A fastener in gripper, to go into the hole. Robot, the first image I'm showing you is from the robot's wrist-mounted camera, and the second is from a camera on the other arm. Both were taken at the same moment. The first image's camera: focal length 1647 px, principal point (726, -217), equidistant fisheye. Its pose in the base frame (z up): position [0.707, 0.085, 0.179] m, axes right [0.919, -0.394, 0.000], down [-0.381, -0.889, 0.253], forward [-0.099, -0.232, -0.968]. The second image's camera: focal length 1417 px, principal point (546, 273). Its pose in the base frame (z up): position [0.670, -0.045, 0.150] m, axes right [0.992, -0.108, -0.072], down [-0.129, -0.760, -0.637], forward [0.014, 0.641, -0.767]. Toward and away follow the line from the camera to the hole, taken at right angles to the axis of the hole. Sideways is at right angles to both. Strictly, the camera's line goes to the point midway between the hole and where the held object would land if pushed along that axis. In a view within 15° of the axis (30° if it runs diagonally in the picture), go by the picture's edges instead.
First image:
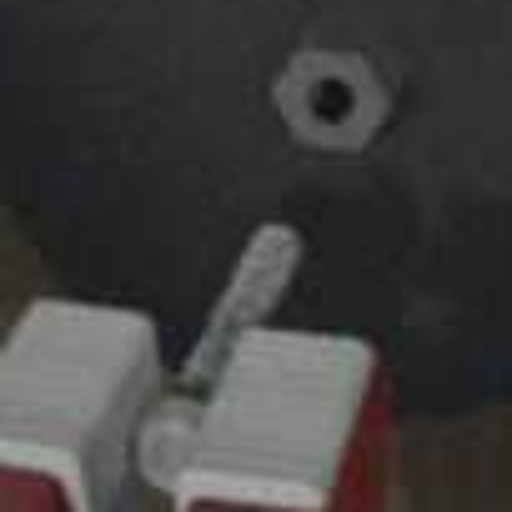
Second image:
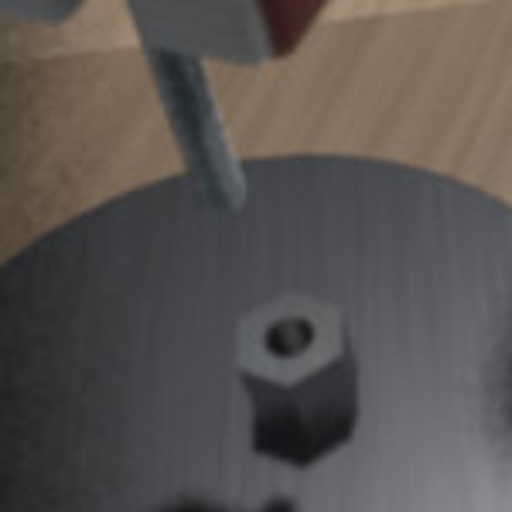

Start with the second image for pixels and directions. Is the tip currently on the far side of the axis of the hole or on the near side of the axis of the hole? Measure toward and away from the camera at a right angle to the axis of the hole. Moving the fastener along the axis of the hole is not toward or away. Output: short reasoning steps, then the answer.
The second image: tip at (222, 199), hole at (289, 337)
The first image: tip at (277, 244), hole at (330, 100)
Let g be the gap along the axis, d the offset away from the second image's camera, and s the offset to the right in the second image
s ≈ -1.4 mm
In the second image it looks 12.5 mm out along the axis: 0.64 g + 0.77 d + 0.01 s = 12.5
In the first image it looks 1.4 mm across the axis (right is positive): -0.93 d + 0.37 s = 1.4
Solving: g = 22.0 mm, d = -2.1 mm
Answer: near side

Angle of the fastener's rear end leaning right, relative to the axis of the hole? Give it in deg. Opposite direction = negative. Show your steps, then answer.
Tip at (222, 199)
10 mm back along its center line: (191, 109)
If it were straight, that would be at (190, 110)
The difference has a component of 1.6 px right
At about 13.31 px/mm, that's 1.6 / 13.31 = 0.1 mm
Its rear end leans asin(0.1 / 10) = 1° that way, so its tip points left
Answer: 1
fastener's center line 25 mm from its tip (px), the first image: (192, 419)
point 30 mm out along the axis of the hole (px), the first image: (246, 267)
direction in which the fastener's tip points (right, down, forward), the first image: [0.00, -0.24, 0.97]
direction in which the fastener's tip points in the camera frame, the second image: [0.06, 0.65, 0.76]
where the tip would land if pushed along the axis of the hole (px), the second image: (280, 358)
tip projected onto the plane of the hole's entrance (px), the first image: (335, 125)
